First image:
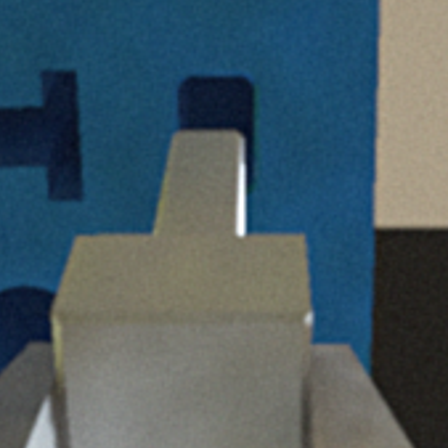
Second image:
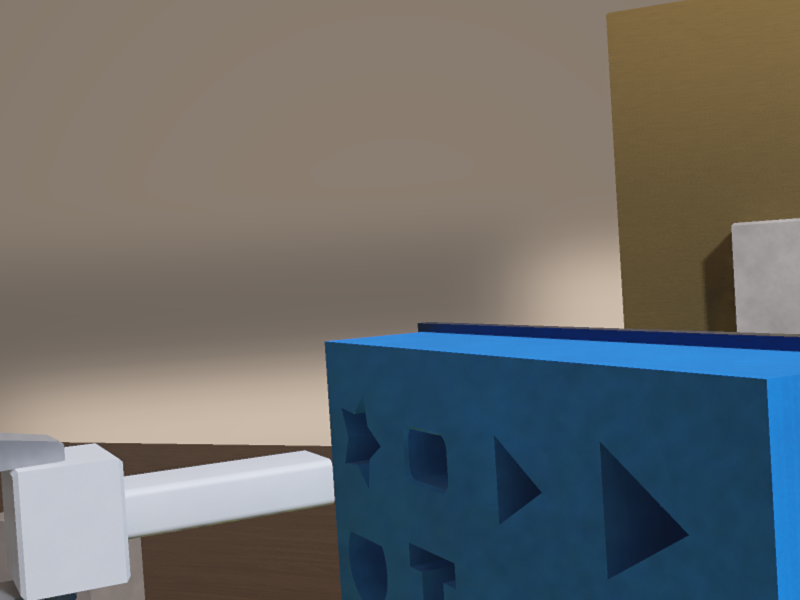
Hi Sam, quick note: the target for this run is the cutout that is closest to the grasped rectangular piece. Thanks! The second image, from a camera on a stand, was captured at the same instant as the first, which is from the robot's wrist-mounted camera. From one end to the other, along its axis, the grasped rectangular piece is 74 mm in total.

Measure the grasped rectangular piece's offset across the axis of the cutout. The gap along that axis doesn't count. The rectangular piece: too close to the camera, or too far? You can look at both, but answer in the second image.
Too far

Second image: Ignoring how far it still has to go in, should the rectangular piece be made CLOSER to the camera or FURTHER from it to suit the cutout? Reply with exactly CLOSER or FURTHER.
CLOSER

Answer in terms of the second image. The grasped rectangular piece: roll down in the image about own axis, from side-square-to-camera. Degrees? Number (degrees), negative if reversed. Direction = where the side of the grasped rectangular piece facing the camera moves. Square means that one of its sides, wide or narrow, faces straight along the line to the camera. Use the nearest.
+12
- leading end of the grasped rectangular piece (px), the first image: (208, 188)
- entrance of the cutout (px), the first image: (216, 135)
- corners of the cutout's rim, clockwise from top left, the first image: (176, 76), (254, 76), (255, 191), (180, 192)
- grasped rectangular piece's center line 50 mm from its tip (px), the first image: (194, 328)
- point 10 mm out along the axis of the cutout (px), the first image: (214, 152)
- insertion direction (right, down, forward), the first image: [-0.01, -0.41, 0.91]
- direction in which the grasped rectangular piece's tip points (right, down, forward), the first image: [-0.01, -0.41, 0.91]
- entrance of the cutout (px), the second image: (424, 459)
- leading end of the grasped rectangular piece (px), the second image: (318, 476)
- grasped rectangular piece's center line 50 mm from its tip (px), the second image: (119, 507)
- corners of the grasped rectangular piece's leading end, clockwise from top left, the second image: (302, 449), (331, 459), (334, 505), (305, 492)
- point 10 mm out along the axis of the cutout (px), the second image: (391, 464)
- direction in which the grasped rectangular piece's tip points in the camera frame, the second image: [0.89, -0.07, 0.45]
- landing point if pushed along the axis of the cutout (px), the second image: (423, 459)
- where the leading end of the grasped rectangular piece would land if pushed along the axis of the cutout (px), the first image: (214, 130)

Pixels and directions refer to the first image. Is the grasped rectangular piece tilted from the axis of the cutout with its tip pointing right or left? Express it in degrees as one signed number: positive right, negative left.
0
